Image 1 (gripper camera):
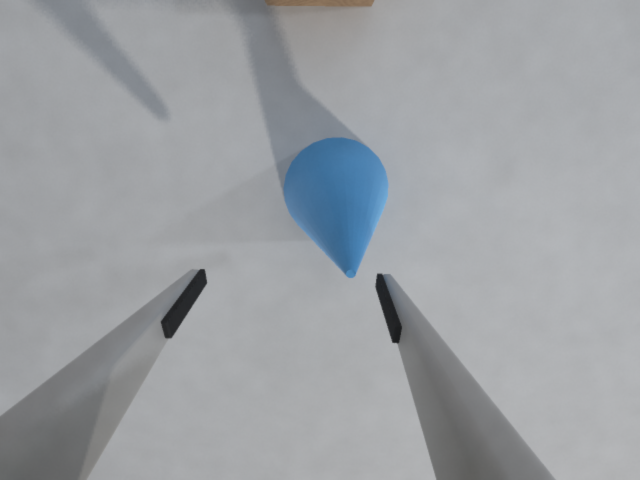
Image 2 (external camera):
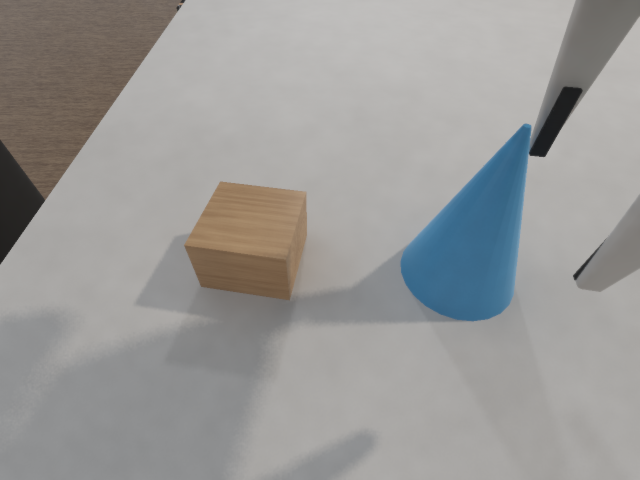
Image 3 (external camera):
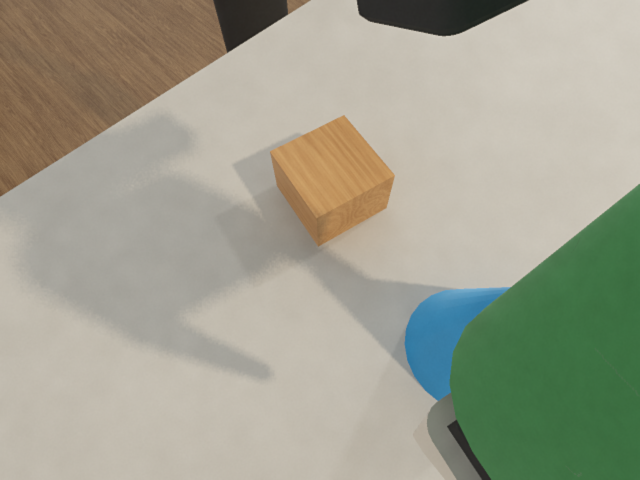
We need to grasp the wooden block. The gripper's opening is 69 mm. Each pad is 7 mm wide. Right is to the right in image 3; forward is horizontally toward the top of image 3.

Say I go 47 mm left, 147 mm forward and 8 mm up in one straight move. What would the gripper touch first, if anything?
Nothing
